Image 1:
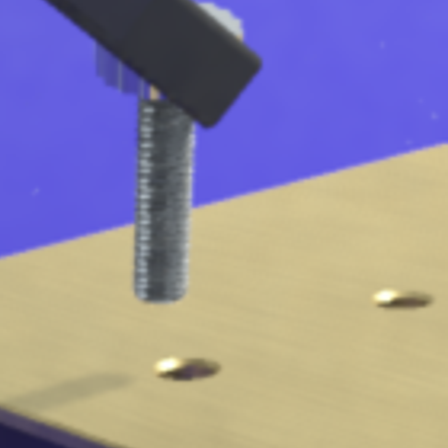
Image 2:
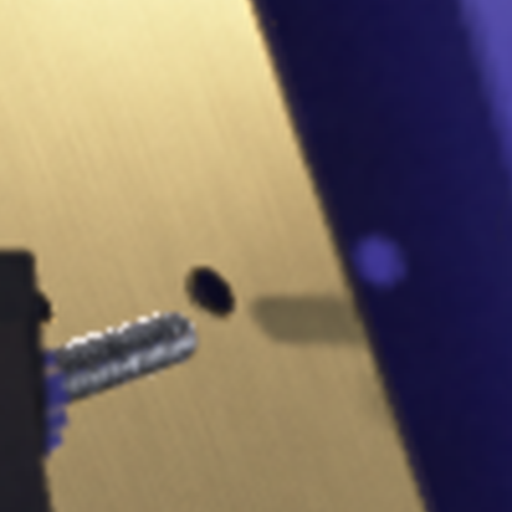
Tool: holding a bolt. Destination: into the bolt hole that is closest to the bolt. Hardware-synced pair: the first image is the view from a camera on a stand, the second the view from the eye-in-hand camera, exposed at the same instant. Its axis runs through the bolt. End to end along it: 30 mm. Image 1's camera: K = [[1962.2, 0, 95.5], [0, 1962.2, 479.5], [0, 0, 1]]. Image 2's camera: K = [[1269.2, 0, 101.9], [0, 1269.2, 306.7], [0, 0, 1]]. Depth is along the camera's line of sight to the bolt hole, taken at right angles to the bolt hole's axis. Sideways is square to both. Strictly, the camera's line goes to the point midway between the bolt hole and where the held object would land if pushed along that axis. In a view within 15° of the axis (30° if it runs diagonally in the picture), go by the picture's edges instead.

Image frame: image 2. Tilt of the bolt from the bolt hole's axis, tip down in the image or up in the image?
Down
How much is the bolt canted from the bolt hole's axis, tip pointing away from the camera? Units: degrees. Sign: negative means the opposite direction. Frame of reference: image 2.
12.0
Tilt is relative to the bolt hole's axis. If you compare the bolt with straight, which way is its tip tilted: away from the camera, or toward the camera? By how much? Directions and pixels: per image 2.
Away from the camera, 12.0 degrees
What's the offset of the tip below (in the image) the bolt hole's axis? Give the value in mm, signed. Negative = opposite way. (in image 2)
2
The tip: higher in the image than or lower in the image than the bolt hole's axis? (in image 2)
Lower
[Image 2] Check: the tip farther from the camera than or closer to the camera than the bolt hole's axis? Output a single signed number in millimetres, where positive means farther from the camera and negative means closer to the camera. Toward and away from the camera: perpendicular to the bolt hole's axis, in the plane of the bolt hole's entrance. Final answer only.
-2
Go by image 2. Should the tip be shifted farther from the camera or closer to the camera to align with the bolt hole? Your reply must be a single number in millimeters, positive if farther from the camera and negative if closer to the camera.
2
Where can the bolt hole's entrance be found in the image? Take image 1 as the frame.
[186, 369]
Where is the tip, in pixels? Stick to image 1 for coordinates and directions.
[160, 292]
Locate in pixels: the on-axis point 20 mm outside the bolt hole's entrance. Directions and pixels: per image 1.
[178, 186]
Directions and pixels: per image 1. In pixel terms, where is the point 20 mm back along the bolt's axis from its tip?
[165, 120]
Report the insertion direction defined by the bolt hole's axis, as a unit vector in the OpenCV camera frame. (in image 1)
[0.06, 0.93, 0.36]
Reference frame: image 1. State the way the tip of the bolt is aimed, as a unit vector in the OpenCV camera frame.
[-0.01, 0.80, 0.60]
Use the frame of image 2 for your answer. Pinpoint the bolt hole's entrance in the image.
[209, 294]
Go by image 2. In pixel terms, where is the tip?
[177, 336]
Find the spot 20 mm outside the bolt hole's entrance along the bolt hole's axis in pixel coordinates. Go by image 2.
[94, 374]
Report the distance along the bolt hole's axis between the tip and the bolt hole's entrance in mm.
9 mm
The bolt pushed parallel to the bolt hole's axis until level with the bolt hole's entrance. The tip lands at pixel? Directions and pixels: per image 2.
[226, 301]
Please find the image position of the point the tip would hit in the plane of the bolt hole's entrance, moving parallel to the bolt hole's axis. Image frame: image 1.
[164, 372]
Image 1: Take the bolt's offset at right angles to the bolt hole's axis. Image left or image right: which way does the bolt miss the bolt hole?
Image left
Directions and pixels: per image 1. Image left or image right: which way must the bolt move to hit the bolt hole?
Image right
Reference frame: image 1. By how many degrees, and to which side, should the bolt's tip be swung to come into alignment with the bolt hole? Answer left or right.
4.2 degrees, right
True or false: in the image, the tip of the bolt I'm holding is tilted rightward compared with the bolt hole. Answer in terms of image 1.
False
